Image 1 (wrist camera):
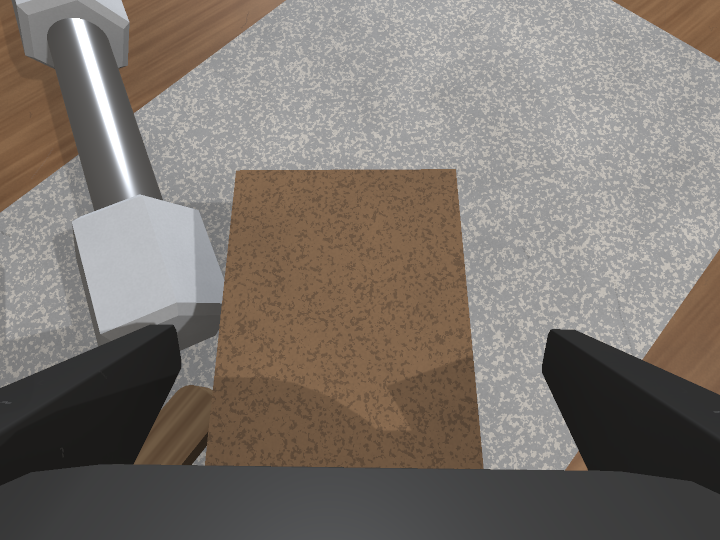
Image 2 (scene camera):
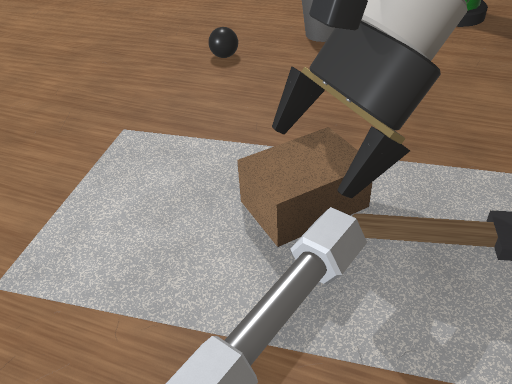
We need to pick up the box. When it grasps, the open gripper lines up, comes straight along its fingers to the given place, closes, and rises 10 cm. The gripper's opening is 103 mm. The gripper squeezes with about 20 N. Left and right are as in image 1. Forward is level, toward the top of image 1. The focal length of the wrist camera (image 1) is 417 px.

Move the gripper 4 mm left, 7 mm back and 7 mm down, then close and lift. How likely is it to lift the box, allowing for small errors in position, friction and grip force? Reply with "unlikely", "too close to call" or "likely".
likely

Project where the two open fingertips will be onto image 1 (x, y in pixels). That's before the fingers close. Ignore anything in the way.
[171, 371] and [524, 376]

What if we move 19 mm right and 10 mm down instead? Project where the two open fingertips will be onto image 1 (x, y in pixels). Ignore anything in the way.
[254, 351] and [592, 355]
